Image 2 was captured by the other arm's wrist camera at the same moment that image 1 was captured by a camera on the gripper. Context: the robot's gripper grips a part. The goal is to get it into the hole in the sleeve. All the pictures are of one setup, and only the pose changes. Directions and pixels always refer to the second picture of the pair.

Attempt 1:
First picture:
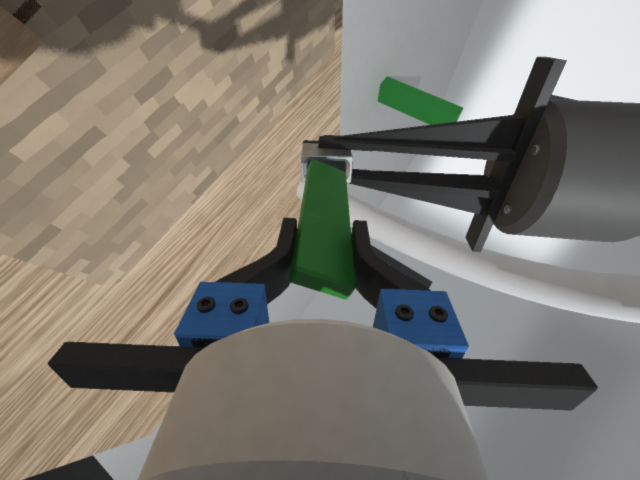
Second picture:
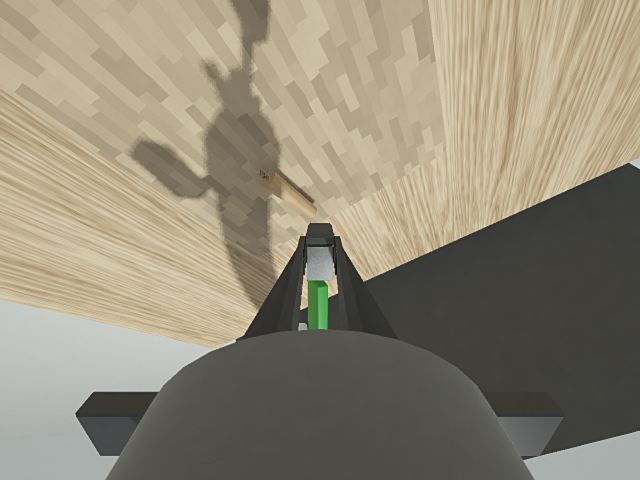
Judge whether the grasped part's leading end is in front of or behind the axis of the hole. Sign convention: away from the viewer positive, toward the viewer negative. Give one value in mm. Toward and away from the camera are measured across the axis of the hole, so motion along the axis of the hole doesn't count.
0.1

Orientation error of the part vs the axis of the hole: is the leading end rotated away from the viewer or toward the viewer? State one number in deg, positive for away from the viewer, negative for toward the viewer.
-2

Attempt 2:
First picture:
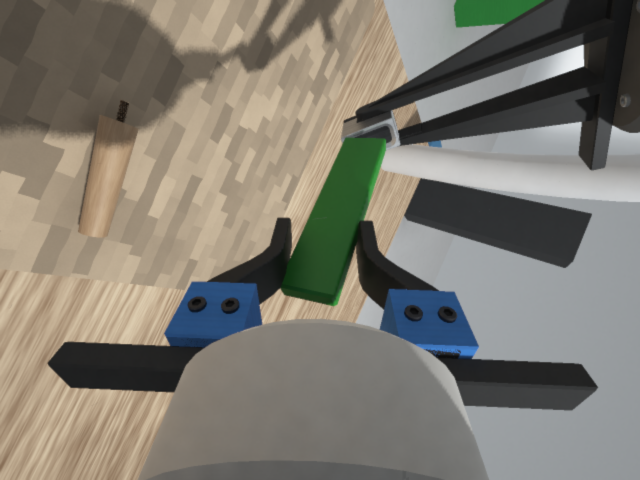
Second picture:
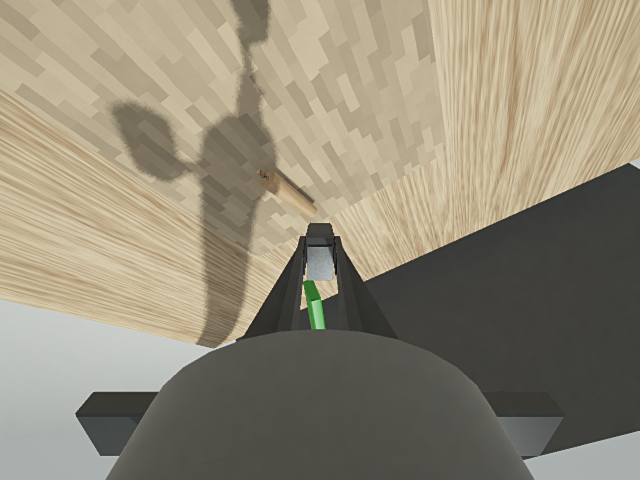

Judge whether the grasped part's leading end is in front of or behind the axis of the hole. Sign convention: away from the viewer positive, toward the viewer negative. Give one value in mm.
0.7

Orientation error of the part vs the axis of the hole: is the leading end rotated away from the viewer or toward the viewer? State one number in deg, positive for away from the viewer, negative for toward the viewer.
-15

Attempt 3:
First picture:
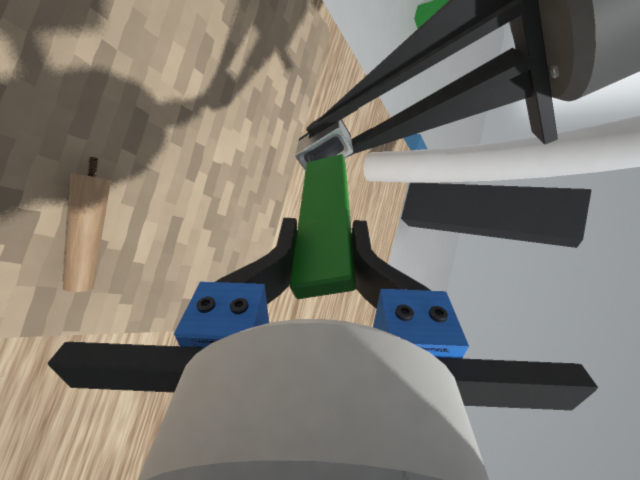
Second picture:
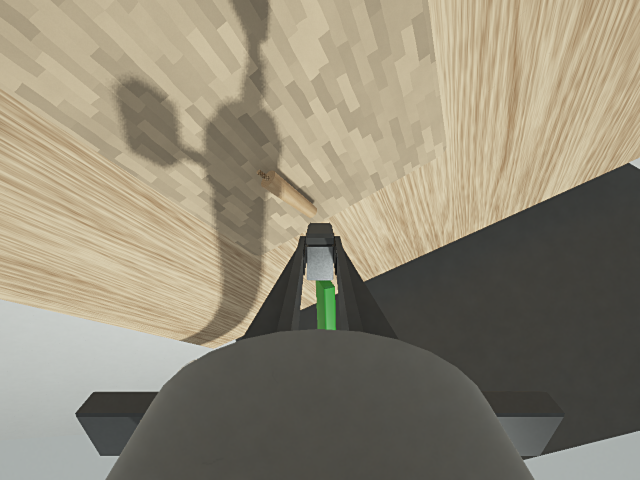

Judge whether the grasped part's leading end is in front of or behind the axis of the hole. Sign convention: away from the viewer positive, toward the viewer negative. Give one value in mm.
0.2

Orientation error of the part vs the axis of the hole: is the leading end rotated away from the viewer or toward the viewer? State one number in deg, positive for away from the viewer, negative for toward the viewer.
-1
